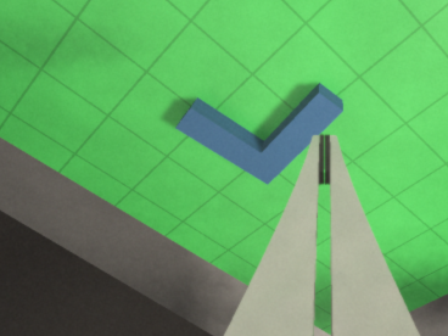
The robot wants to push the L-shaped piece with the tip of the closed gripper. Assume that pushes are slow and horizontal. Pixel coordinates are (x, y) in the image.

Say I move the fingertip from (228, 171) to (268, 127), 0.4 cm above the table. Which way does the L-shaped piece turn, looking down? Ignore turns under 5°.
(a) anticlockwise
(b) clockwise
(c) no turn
c
